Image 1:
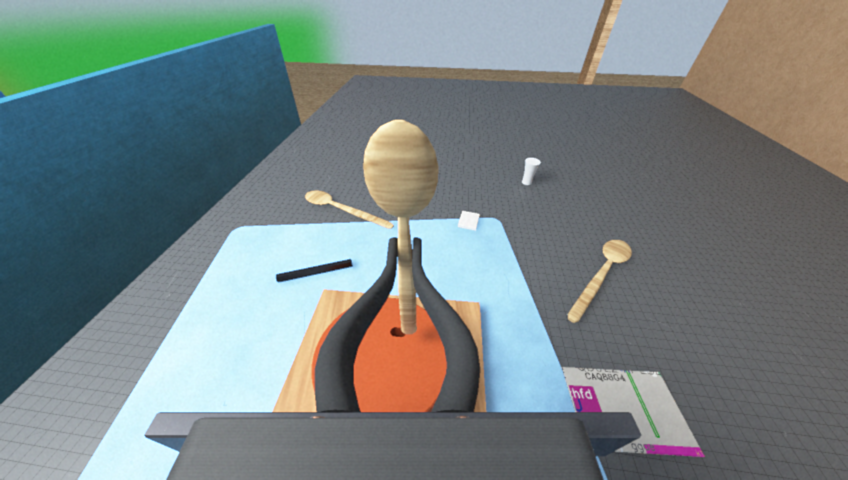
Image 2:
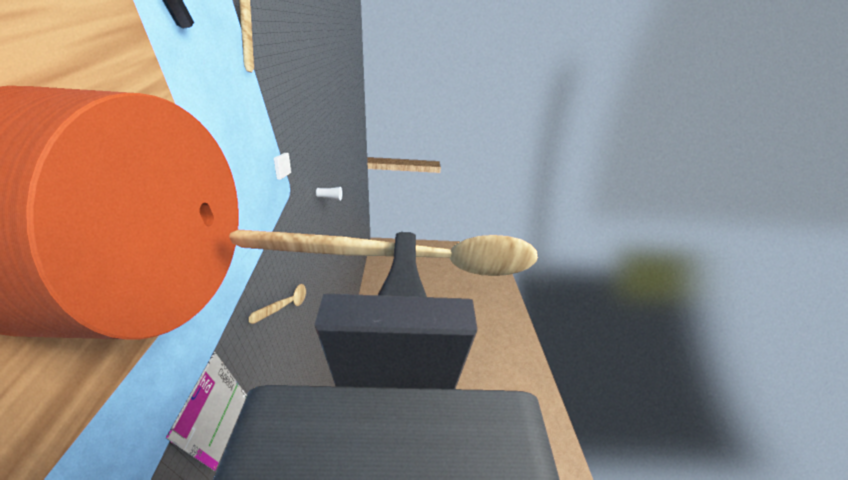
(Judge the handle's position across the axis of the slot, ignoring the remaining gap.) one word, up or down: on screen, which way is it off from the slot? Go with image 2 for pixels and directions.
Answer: down
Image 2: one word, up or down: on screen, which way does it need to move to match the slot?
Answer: up
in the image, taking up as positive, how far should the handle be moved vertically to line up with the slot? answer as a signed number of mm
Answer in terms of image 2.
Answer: +10.5 mm
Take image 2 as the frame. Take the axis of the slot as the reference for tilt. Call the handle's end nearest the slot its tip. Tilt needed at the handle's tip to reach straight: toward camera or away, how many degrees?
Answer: Toward, 2°
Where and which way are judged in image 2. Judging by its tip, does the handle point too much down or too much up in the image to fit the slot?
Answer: up
